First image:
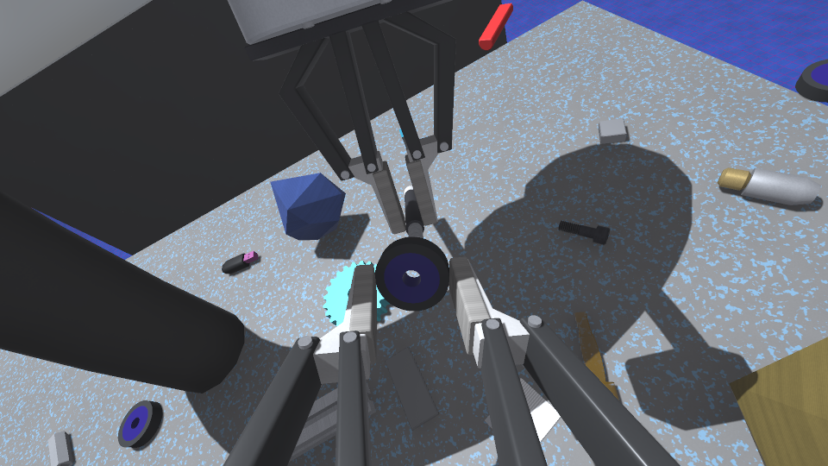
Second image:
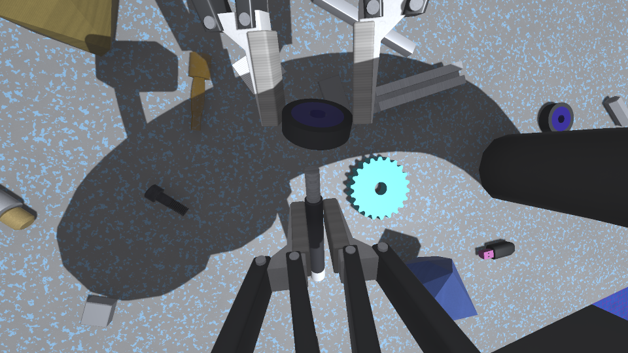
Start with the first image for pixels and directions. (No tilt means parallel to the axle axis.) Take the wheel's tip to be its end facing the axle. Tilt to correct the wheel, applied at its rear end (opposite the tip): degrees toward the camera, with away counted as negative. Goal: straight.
-4°
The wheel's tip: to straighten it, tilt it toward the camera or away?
Toward, by 4°.
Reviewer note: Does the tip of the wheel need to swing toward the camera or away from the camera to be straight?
The tip needs to swing 4° toward the camera.
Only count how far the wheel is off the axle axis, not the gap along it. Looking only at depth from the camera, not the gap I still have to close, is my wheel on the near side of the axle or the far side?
It's on the far side.
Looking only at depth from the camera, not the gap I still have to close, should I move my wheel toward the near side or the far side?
Toward the near side.
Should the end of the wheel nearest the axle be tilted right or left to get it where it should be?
left
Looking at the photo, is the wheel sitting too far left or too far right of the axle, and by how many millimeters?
Too far left, 2.7 mm
